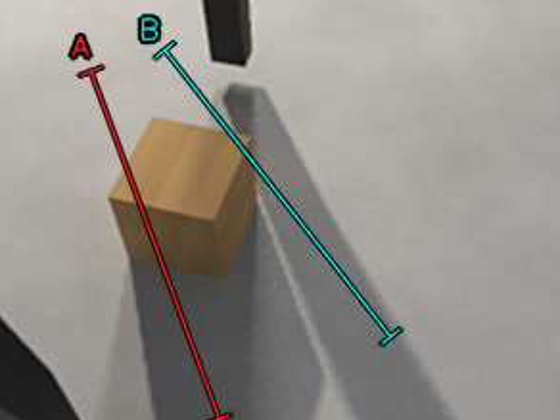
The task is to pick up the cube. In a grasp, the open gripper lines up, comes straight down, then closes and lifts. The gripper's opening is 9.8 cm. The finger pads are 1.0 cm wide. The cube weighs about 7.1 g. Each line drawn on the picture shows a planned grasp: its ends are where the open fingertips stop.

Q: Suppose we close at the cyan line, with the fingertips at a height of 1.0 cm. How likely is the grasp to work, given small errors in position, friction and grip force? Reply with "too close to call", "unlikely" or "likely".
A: unlikely
